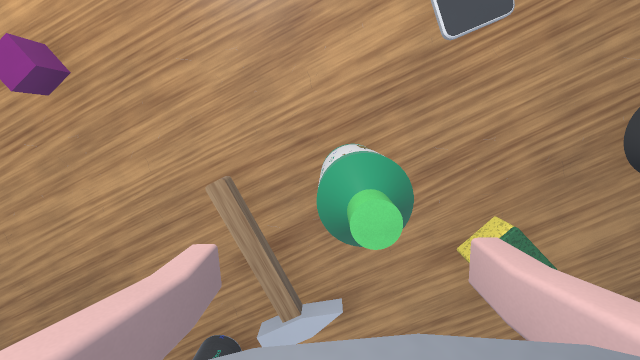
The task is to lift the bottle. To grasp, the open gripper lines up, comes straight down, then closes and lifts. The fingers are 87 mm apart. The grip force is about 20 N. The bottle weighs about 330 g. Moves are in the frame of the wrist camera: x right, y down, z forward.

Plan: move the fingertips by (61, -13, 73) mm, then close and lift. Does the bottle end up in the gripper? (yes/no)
no
